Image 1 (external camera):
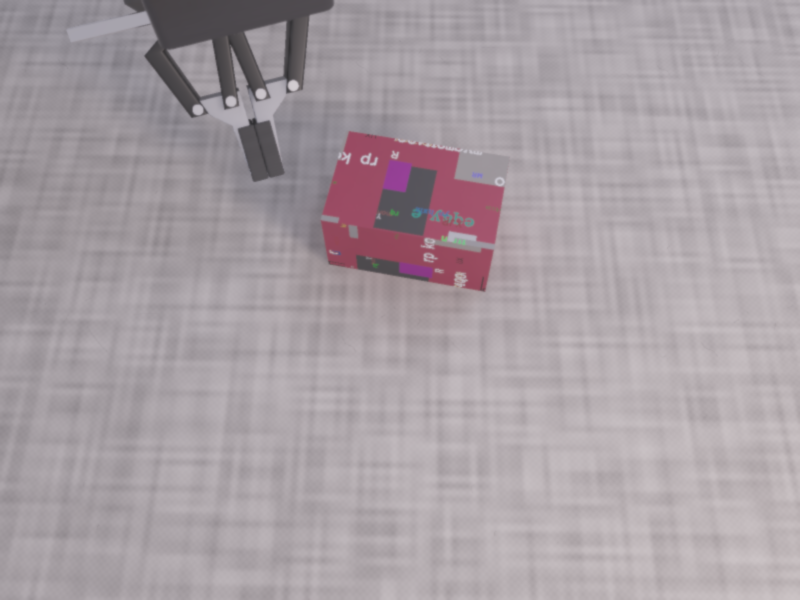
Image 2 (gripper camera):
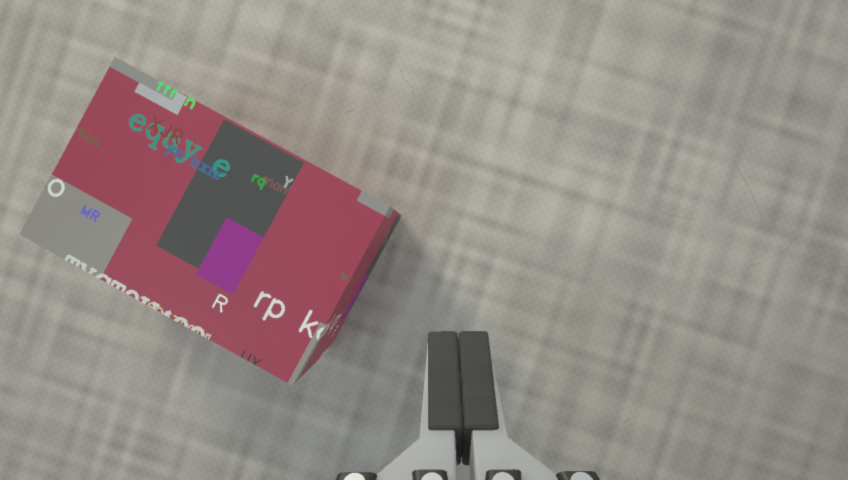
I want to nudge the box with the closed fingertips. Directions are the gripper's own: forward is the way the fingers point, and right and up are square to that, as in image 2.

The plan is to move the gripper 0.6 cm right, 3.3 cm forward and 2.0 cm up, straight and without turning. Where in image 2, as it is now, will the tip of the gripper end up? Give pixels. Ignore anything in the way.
(474, 215)

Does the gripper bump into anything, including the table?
No

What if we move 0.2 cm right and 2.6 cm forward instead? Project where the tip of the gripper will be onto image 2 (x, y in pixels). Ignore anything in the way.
(459, 281)

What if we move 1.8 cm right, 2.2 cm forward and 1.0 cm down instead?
(511, 312)

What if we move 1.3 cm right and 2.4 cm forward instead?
(497, 286)

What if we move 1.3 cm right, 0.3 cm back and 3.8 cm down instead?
(495, 432)

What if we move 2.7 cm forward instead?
(453, 278)

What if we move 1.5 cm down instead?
(456, 382)
